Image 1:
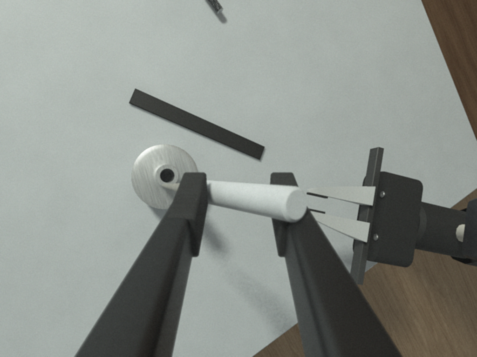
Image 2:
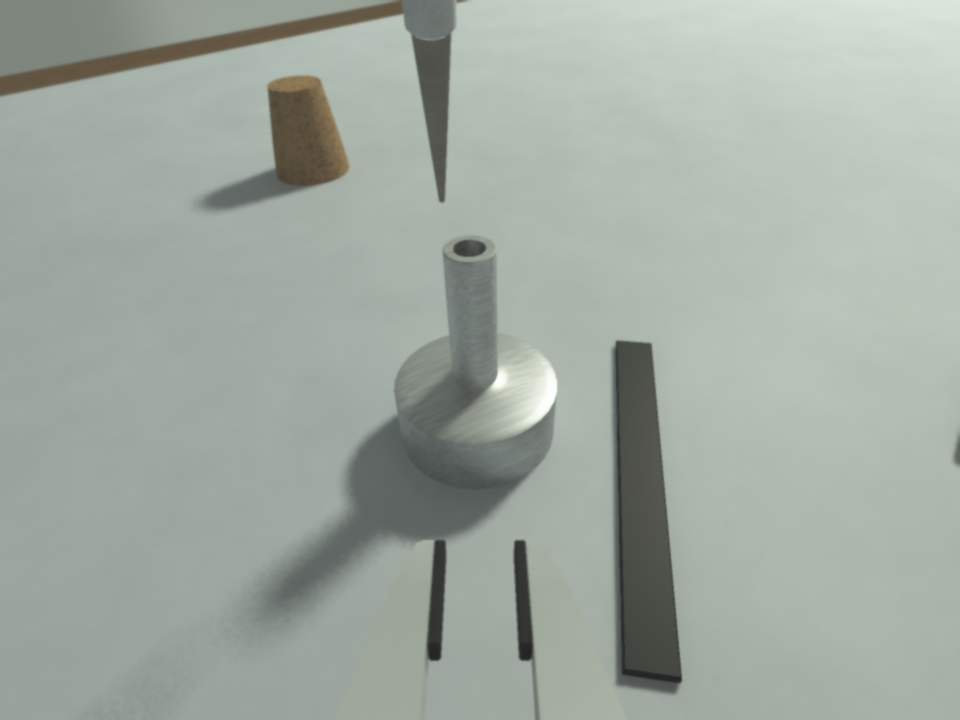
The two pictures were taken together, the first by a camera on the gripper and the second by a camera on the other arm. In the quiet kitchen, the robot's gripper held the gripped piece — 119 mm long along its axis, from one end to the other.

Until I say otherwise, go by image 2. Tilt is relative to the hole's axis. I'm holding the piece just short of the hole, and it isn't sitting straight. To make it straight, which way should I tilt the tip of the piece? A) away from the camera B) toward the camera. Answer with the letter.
B
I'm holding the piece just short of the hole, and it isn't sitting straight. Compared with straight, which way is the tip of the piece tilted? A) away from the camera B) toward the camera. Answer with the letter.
A
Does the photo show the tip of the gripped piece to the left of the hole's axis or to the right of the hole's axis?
Left
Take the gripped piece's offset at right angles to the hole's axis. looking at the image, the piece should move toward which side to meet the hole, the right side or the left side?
the right side
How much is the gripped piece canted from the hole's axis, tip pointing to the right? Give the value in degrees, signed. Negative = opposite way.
-1
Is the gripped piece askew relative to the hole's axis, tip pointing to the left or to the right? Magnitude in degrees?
1° left
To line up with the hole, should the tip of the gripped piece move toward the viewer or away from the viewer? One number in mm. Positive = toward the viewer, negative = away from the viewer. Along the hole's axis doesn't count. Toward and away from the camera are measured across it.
1.8
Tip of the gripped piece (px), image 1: (163, 185)
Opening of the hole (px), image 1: (167, 175)
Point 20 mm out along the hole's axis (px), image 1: (168, 175)
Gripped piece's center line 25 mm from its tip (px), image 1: (177, 187)
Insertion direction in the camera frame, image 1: [-0.27, 0.01, 0.96]
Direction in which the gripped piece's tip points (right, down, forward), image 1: [-0.57, -0.03, 0.82]
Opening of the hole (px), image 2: (469, 248)
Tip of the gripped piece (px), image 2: (441, 200)
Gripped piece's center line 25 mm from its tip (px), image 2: (437, 128)
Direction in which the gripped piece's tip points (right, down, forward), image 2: [-0.01, 0.50, 0.87]
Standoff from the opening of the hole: 15.1 mm
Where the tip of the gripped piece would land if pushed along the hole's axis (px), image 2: (445, 246)
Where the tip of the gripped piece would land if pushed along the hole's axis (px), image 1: (163, 185)
